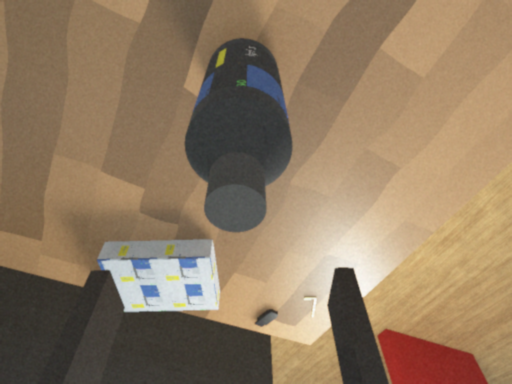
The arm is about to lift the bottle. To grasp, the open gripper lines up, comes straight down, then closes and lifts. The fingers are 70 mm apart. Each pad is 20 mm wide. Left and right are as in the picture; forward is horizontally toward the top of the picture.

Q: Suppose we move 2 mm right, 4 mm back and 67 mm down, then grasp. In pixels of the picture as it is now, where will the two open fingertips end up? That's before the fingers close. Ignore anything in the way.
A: (167, 179) and (308, 178)

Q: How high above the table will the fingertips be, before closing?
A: 156 mm

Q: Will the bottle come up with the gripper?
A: Yes.
